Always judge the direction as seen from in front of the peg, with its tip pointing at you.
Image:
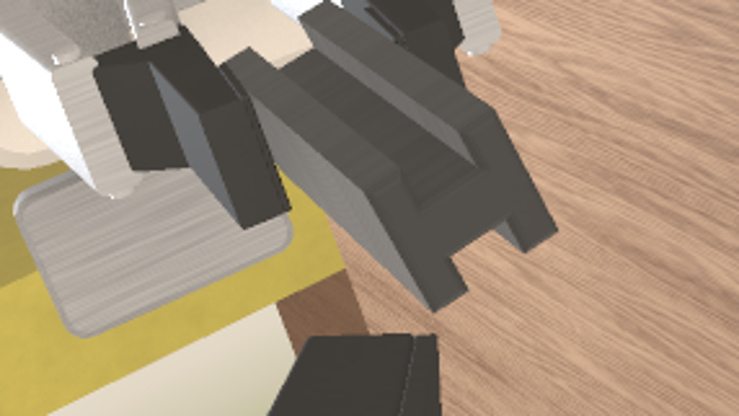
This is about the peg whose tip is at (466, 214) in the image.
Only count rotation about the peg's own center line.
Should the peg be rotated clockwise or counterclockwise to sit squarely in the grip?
clockwise
